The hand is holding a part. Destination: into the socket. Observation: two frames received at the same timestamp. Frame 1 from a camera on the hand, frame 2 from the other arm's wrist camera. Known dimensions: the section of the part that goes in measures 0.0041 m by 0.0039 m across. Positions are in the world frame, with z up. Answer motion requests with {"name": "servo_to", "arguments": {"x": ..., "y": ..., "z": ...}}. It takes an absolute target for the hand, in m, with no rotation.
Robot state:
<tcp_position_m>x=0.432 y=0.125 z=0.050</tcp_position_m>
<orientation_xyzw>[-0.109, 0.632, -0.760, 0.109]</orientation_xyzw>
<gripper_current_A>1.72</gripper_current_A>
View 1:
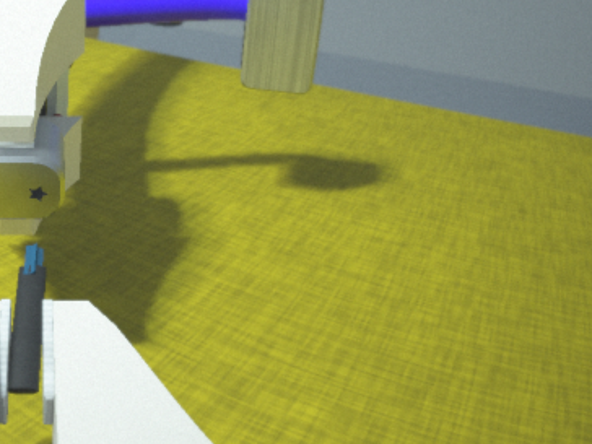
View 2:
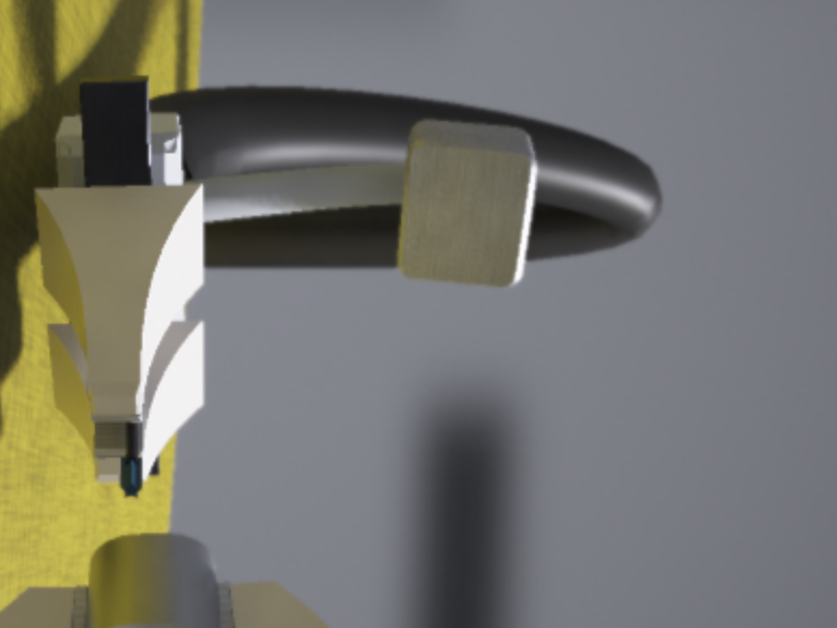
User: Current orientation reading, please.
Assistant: [-0.109, 0.632, -0.760, 0.109]
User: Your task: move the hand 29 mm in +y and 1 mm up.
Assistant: {"name": "servo_to", "arguments": {"x": 0.432, "y": 0.154, "z": 0.051}}
